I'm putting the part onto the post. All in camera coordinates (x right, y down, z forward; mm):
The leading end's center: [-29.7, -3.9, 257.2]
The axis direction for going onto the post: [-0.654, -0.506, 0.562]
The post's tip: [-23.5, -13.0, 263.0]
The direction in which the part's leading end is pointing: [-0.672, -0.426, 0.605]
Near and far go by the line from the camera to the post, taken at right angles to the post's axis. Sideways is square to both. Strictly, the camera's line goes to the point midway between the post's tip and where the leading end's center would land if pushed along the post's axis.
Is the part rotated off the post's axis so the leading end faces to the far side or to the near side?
far side

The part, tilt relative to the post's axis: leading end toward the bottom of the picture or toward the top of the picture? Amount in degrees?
down, 4 degrees

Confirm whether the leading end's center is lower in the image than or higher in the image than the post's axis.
lower

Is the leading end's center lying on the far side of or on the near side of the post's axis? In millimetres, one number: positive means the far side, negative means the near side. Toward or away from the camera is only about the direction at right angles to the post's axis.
-4
